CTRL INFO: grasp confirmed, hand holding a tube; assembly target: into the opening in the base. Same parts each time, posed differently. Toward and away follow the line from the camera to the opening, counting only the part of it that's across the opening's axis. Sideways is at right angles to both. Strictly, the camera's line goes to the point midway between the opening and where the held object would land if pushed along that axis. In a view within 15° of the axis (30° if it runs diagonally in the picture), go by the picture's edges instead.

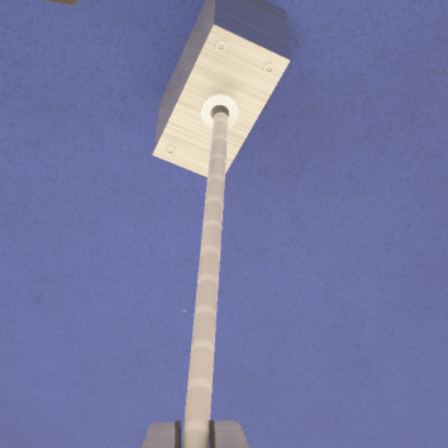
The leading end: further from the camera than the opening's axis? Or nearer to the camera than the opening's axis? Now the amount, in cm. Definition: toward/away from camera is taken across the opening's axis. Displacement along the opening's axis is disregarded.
0.11 cm nearer
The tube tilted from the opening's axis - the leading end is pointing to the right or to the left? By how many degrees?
1° right
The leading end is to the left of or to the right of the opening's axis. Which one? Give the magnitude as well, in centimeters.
0.04 cm right
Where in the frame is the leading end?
[220, 119]
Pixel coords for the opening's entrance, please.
[219, 113]

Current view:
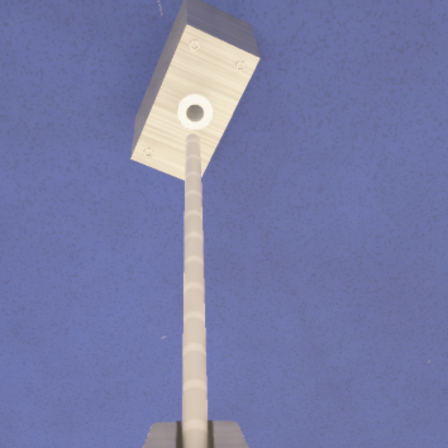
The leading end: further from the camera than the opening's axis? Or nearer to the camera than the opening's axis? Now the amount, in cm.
0.39 cm further
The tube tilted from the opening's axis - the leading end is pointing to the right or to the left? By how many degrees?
1° right
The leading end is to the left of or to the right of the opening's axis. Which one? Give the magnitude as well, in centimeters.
0.13 cm left
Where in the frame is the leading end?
[192, 140]
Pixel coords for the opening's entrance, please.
[195, 113]

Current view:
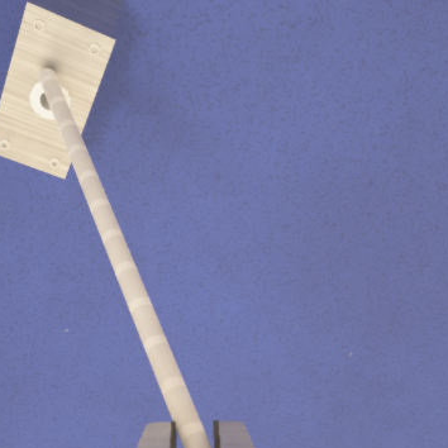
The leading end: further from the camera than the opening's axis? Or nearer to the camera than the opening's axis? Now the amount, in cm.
0.90 cm nearer
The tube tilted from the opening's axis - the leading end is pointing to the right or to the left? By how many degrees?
20° left
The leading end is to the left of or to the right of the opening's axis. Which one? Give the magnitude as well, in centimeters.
0.32 cm left
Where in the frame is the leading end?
[47, 76]
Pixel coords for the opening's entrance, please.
[49, 101]

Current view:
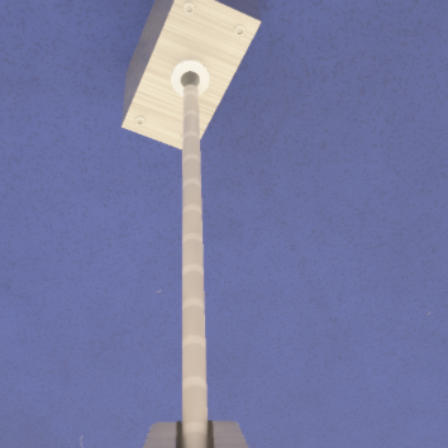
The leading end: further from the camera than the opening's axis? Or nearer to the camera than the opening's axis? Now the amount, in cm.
0.15 cm further
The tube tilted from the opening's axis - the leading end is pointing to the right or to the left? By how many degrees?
0°
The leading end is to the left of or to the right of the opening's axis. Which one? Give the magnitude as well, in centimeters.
0.00 cm
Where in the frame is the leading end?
[190, 92]
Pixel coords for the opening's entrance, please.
[190, 80]

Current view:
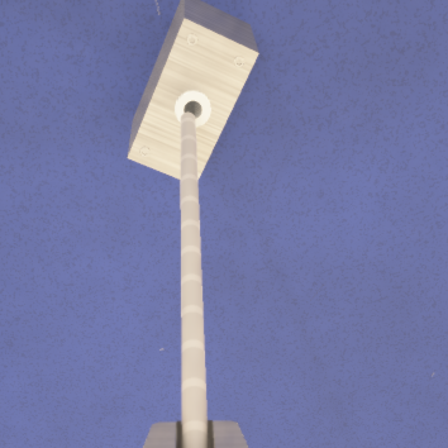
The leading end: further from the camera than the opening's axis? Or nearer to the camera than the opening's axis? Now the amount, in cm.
0.08 cm nearer
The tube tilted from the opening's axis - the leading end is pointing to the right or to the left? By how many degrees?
0°
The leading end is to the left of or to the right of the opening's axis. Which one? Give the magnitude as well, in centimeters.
0.20 cm left
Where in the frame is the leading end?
[187, 119]
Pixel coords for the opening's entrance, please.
[192, 110]

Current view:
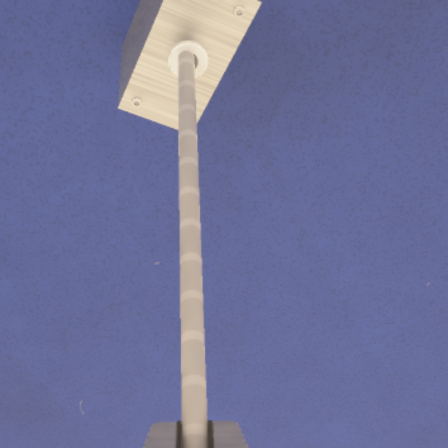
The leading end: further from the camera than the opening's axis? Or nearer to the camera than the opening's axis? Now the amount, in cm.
0.37 cm nearer
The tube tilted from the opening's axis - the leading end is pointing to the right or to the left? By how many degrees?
0°
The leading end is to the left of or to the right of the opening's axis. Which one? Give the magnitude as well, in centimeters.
0.07 cm left
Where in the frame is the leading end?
[185, 58]
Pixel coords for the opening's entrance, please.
[188, 62]

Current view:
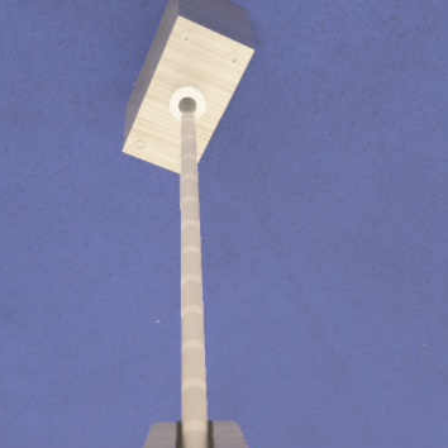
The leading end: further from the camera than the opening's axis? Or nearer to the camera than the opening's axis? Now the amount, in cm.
0.00 cm
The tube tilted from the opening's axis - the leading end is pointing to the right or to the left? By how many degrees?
0°
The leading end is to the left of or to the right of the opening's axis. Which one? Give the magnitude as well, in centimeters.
0.00 cm
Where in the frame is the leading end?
[187, 119]
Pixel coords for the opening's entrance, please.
[187, 106]

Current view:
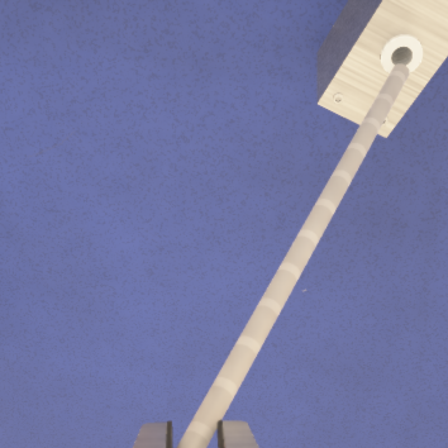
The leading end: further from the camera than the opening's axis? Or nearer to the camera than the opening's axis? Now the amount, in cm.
0.28 cm nearer
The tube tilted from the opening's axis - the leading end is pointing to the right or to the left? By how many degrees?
22° right
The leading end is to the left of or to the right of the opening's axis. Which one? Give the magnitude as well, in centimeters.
0.12 cm left
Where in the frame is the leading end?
[400, 72]
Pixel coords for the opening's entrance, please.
[401, 56]
